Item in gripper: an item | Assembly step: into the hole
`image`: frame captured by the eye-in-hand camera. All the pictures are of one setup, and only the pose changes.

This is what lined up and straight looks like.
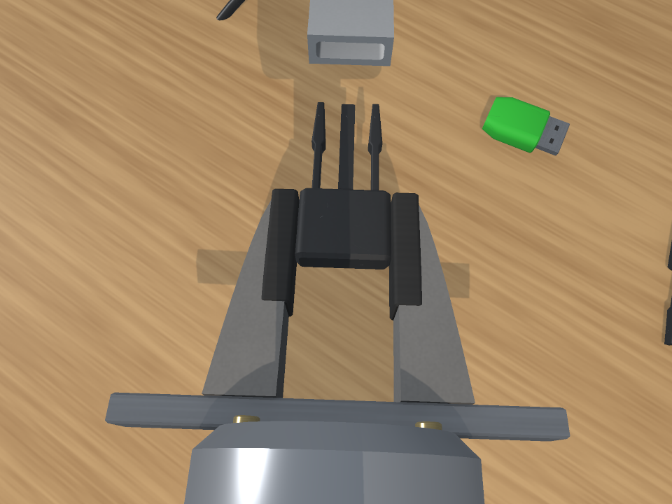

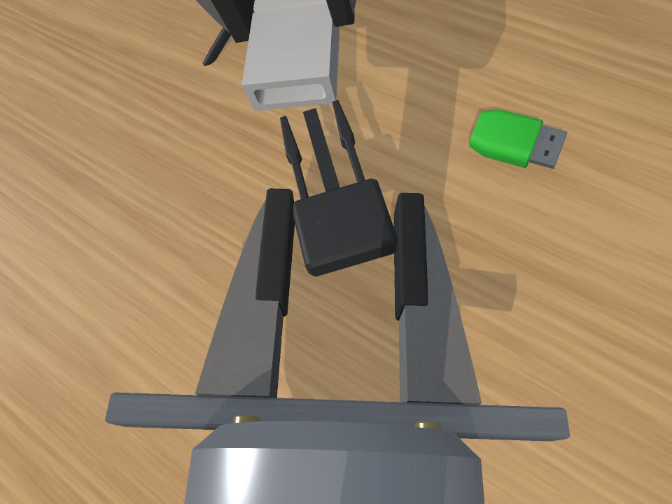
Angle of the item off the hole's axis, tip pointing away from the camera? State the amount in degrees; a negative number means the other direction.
5
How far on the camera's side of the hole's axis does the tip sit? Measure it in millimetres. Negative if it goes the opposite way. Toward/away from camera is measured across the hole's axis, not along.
1.1
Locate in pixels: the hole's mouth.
[289, 94]
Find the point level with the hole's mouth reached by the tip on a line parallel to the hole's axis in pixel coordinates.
[312, 94]
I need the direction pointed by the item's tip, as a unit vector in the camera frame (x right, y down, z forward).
[-0.25, -0.86, 0.44]

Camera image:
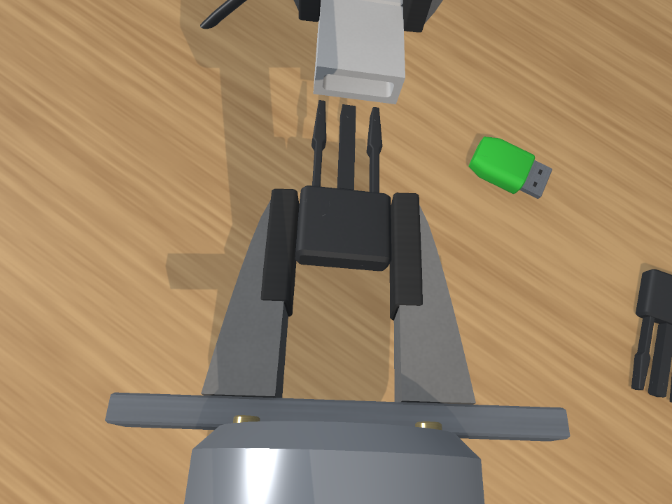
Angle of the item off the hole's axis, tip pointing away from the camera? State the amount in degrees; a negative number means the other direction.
0
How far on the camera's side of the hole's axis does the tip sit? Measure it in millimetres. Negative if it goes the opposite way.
0.4
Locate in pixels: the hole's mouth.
[358, 86]
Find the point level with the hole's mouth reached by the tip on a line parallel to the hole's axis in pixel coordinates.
[348, 84]
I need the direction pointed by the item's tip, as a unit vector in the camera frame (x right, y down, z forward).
[0.03, -0.90, 0.42]

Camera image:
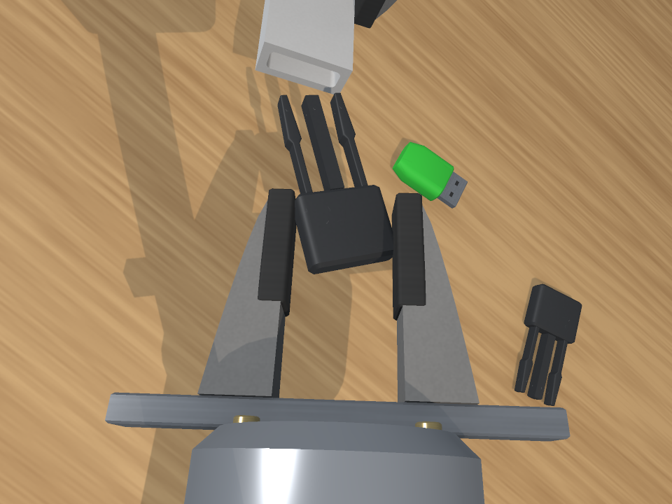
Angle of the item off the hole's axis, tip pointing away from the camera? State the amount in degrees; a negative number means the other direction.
-8
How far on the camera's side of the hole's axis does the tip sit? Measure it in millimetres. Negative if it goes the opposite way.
0.9
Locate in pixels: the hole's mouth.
[303, 70]
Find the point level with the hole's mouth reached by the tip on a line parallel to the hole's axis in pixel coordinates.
[311, 69]
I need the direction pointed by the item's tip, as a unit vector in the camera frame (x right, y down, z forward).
[-0.26, -0.94, 0.24]
